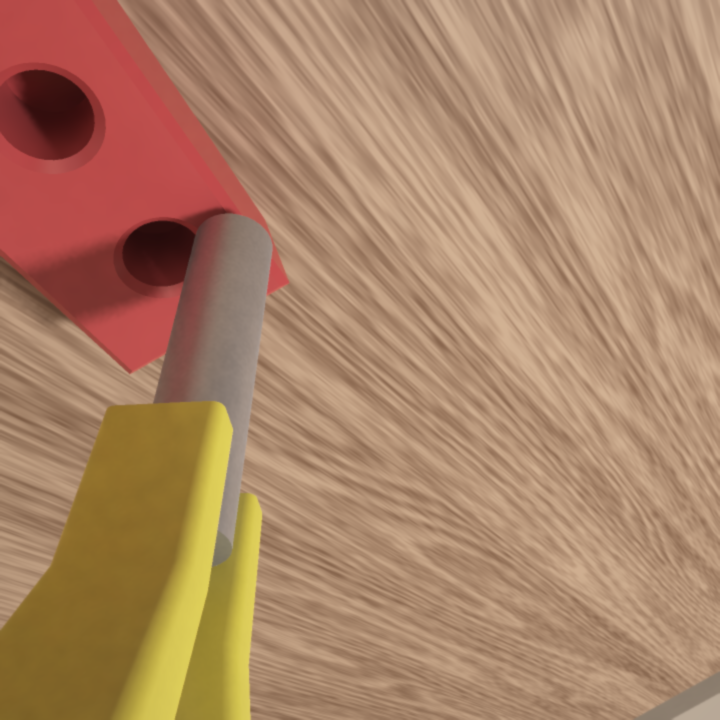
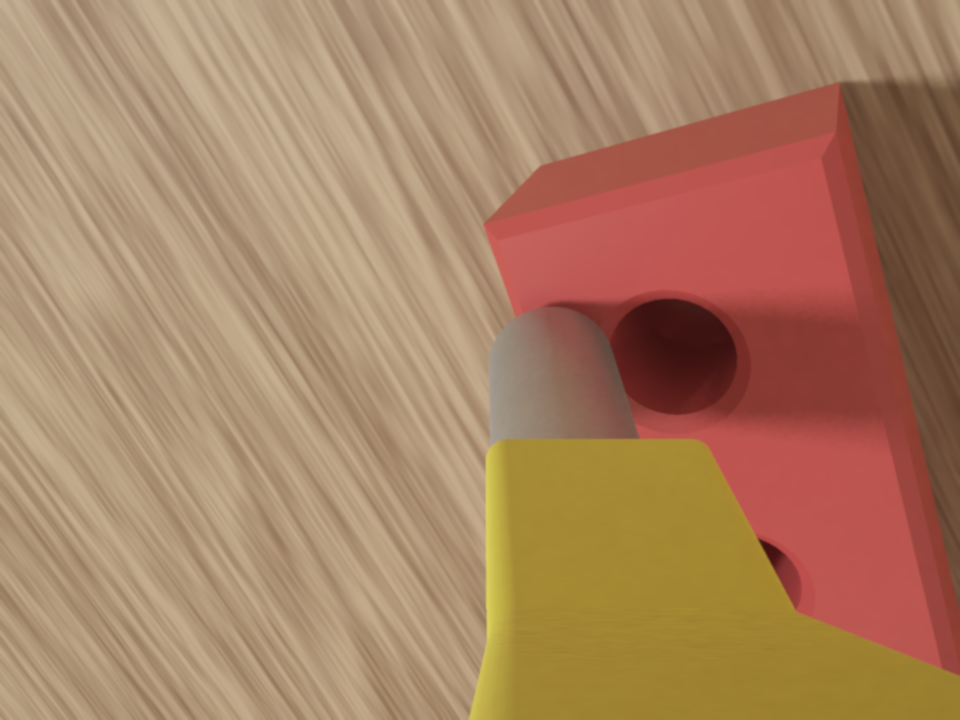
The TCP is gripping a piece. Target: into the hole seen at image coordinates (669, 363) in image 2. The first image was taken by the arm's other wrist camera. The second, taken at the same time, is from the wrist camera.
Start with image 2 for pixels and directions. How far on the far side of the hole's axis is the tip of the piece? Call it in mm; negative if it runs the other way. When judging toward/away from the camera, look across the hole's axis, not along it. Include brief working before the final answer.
Image 2: leading end at [550, 365], hole at [669, 363]
Image 1: leading end at [234, 245], hole at [163, 259]
Let g be the gap along the axis, d the offset away from image 2's camera, and s the offset to the right in image 2
s ≈ -13.0 mm
In image 2 it looks 5.0 mm out along the axis: 0.44 g + 0.89 d + 0.1 s = 5.0
In image 1 it looks -1.0 mm out along the axis: 0.55 g - 0.82 d - 0.18 s = -1.0
Solving: g = 2.6 mm, d = 5.8 mm
So: 5.8
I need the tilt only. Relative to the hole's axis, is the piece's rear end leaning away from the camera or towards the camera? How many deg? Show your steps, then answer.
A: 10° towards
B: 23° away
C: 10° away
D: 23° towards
Leading end at [550, 365]
10 mm back along its center line: [556, 398]
If it were straight, that would be at [529, 402]
The difference has a component of 12.5 px towards the camera
At about 7.44 px/mm, that's 12.5 / 7.44 = 1.7 mm
Its rear end leans asin(1.7 / 10) = 10° that way, so its leading end points away from the camera
So: A
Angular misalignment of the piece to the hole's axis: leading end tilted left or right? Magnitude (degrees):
Left, 15°
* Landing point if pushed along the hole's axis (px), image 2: [555, 357]
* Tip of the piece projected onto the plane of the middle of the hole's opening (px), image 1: [231, 238]
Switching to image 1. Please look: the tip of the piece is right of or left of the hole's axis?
Right
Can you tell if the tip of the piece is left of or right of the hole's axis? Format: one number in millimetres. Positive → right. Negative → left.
14.2
